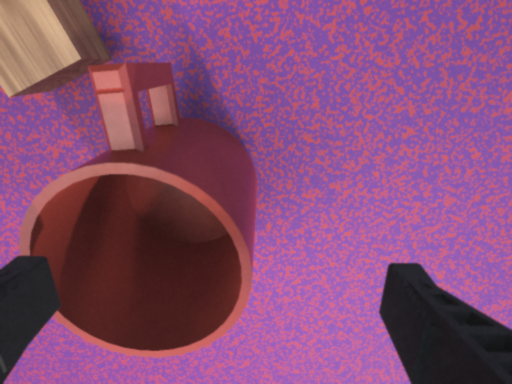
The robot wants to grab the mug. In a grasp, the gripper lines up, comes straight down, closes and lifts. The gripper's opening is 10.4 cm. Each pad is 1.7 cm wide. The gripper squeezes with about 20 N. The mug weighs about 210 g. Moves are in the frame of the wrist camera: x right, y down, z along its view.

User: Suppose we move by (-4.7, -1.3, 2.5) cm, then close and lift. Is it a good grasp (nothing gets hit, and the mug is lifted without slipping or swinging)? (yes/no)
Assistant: no
